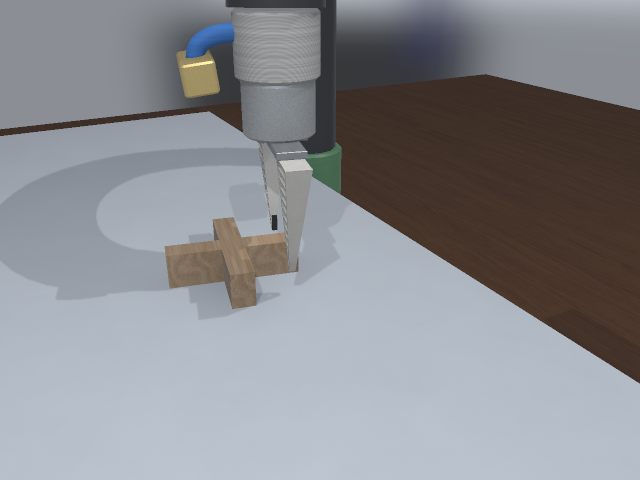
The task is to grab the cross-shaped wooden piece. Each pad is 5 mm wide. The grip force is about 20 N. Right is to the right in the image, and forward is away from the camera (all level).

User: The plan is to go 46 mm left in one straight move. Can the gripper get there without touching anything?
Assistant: No
